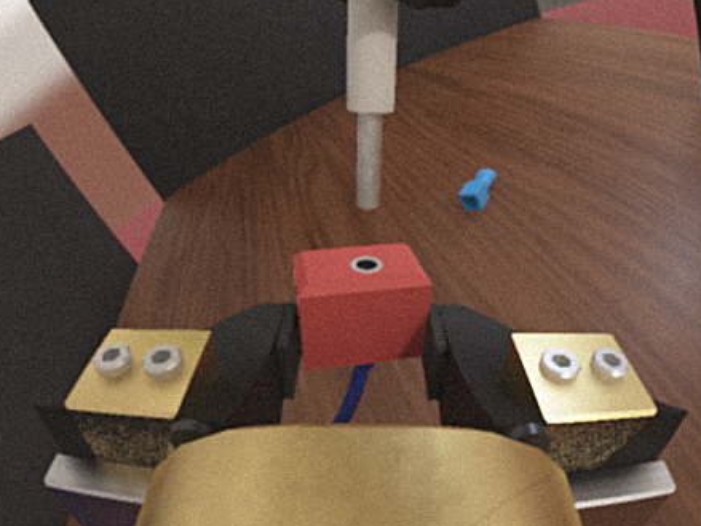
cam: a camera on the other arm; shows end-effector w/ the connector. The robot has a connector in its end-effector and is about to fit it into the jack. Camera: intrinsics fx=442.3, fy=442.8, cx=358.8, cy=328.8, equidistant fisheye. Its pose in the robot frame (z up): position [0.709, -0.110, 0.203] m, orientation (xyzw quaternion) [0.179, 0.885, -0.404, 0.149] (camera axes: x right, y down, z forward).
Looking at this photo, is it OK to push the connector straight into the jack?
Yes. It's lined up and straight, so guide it straight in.
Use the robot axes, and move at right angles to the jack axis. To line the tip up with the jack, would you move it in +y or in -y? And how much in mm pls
0 mm
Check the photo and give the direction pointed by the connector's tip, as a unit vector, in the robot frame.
[0.43, 0.01, -0.90]
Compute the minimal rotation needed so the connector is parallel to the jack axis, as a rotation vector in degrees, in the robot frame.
[0, 0, 0]
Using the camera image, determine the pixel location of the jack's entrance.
(366, 264)
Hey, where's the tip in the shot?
(367, 207)
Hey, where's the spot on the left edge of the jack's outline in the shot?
(355, 264)
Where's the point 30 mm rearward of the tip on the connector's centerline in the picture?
(372, 38)
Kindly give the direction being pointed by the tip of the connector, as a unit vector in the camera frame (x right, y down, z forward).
[-0.02, 0.79, 0.61]
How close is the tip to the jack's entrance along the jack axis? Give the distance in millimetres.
12 mm
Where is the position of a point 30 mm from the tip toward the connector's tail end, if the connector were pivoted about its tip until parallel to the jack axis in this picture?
(371, 38)
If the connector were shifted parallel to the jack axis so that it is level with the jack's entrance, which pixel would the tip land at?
(366, 264)
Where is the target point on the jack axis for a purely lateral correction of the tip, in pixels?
(367, 207)
